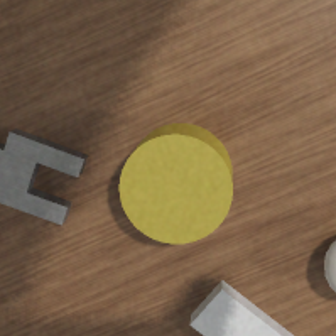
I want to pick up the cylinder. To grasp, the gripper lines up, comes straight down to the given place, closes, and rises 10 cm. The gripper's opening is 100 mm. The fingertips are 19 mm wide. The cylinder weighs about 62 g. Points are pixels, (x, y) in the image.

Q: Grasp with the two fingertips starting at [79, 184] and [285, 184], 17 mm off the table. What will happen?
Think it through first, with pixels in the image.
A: Way in: clear.
The fingers overlap it by 16 mm from their tips.
Width at the pads: 52 mm
Once gripped, the pads press on it head-on.
Weight: about 62 g
Center of mass: [178, 181], 1 mm horizontally from the middle of where it's gripped
The pads can hold that.
Answer: It's held firmly, and lifts cleanly.
